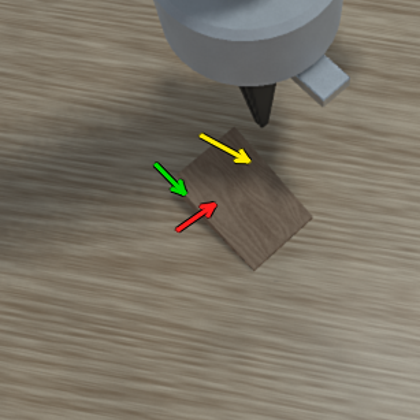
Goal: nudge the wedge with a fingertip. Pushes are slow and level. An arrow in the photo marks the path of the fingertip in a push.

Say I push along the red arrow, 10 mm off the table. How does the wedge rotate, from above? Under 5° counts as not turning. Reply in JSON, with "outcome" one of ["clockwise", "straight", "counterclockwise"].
{"outcome": "straight"}
